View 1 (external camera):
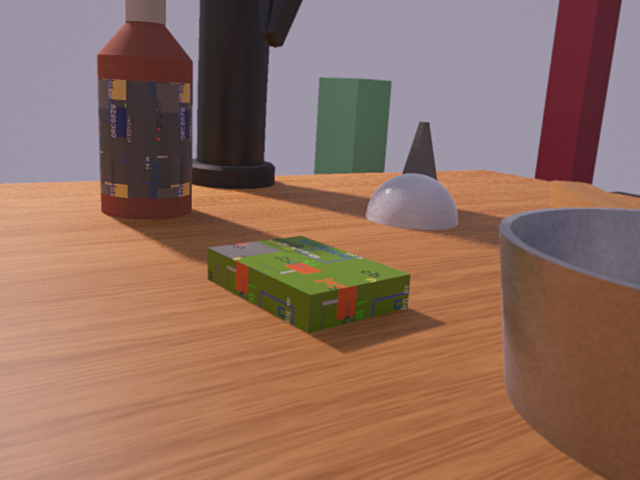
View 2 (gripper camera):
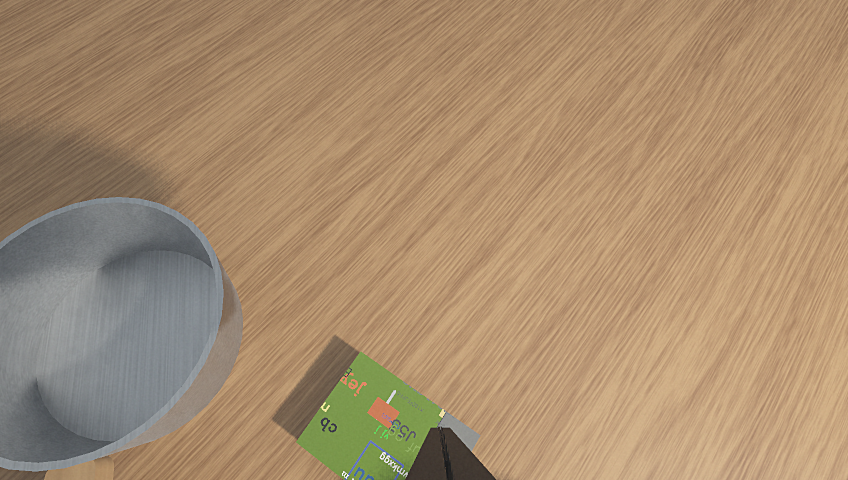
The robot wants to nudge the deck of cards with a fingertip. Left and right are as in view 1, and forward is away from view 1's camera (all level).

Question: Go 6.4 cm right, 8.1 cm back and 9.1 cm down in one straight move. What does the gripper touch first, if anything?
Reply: Nothing
